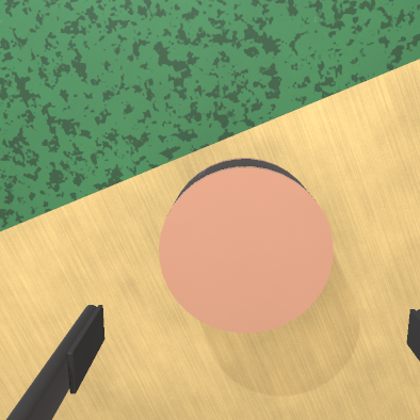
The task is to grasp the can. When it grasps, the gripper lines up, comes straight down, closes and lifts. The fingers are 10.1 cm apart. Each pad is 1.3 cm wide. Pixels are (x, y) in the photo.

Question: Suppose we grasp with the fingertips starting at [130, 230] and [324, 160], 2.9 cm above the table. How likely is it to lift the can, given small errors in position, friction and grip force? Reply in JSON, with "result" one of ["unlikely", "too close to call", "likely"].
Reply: {"result": "too close to call"}
